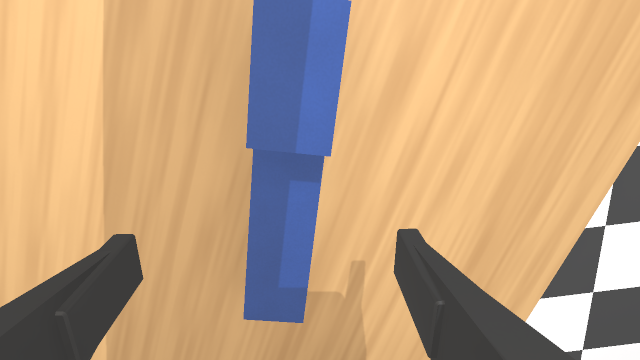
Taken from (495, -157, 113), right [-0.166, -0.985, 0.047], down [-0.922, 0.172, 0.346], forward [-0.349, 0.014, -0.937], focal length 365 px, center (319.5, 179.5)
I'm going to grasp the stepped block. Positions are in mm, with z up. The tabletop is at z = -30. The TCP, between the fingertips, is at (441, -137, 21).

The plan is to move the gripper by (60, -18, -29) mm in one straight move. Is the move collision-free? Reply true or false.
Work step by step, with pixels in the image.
Path of the gripper's tip: (269, 254) to (293, 26)
Height above the table: 51 mm to 23 mm
Nothing is in the way.
Answer: true

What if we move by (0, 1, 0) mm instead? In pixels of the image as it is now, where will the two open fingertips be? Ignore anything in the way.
(138, 257) and (393, 251)
